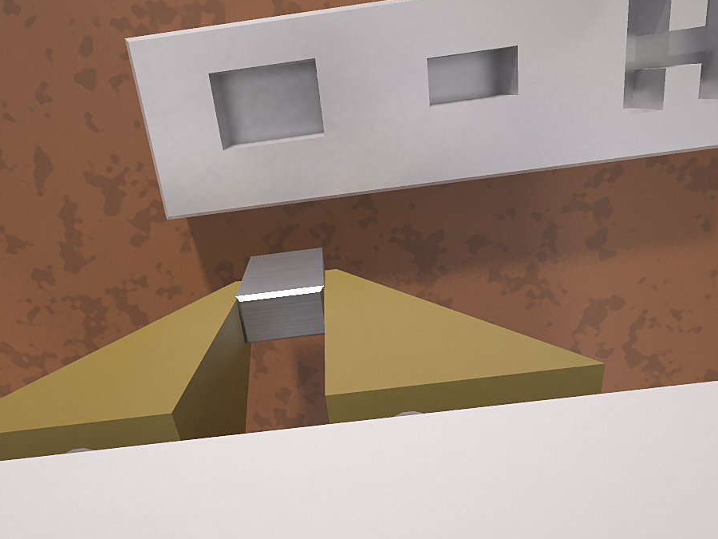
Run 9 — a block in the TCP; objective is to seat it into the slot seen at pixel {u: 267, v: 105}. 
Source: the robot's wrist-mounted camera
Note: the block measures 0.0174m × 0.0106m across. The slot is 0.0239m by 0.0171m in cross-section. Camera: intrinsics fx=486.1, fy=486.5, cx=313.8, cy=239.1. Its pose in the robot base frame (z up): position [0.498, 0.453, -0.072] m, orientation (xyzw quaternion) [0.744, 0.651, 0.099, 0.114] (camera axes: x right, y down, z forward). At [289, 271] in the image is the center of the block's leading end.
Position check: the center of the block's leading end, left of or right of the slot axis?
Right
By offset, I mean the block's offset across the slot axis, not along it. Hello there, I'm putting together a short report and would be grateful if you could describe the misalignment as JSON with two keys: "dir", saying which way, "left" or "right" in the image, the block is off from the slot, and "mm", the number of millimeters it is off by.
{"dir": "right", "mm": 4.4}
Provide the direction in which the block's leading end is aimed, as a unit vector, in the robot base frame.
[0.00, 0.00, -1.00]
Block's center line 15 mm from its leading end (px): [286, 296]
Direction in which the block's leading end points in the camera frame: [0.00, -0.30, 0.95]
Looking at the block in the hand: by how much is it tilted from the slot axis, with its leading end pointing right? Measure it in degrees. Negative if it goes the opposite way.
0
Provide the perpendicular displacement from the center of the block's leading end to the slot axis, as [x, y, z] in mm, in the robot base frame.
[-39.5, 0.8, 0.0]
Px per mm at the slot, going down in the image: 4.6
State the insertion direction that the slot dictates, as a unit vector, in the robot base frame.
[0.00, 0.00, -1.00]
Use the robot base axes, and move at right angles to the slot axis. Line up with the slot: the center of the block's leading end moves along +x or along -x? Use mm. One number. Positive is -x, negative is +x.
+39.5
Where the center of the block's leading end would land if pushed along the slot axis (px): [290, 268]
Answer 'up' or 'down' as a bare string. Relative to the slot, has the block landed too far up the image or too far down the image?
down
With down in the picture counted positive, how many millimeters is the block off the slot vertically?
39.2 mm
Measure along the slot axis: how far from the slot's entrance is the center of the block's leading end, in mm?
Can't tell exactly from nearly end-on: about 0 to 9 mm. A side view would settle it.
